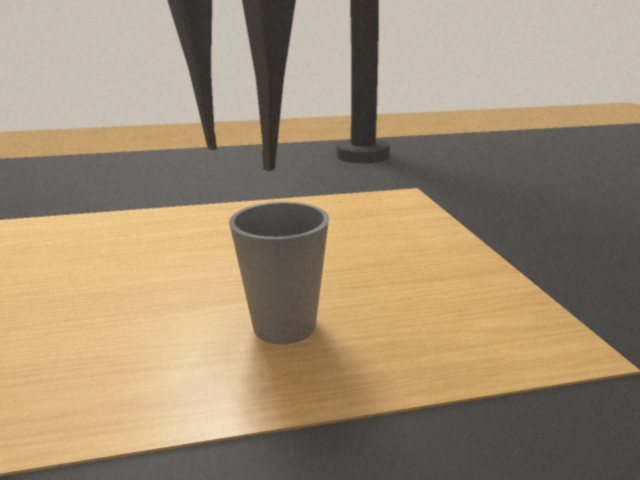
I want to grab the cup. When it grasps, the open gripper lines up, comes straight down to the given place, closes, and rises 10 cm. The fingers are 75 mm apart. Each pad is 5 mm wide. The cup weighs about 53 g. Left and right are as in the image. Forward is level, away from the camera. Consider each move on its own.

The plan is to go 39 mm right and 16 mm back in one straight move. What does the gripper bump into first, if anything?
Nothing

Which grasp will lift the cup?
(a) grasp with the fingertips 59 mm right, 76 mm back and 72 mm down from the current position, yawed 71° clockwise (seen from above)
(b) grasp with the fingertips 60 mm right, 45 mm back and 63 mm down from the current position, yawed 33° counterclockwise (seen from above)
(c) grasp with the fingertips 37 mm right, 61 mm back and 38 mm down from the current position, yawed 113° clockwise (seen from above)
(c)

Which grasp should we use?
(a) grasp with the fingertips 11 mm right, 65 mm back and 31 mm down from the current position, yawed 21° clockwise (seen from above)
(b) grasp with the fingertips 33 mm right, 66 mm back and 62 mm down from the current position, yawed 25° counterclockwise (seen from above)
(b)

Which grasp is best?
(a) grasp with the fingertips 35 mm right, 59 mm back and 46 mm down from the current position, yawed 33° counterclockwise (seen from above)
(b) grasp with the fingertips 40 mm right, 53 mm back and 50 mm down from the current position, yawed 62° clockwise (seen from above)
(a)

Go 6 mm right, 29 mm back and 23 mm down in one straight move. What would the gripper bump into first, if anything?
Nothing

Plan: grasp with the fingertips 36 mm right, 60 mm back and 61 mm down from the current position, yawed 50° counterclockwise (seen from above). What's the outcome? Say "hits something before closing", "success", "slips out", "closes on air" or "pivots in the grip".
success

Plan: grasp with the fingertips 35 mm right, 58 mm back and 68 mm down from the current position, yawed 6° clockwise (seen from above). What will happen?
It's held firmly, and lifts cleanly.

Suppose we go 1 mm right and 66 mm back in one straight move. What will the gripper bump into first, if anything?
Nothing

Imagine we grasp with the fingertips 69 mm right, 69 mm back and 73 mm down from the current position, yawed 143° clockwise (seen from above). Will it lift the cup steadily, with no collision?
Yes
